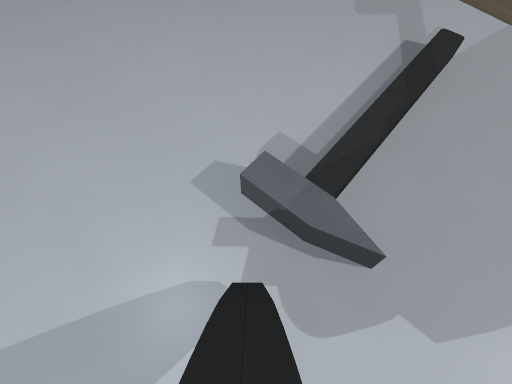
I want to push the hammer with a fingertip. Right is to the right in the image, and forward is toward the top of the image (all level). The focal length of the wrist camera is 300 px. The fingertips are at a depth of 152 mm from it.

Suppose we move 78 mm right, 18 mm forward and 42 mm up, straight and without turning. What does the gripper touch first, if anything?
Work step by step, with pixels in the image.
Path of the gripper's tip: (247, 288) to (434, 223)
Height above the table: 11 mm to 53 mm
Nothing is in the way.
Answer: Nothing
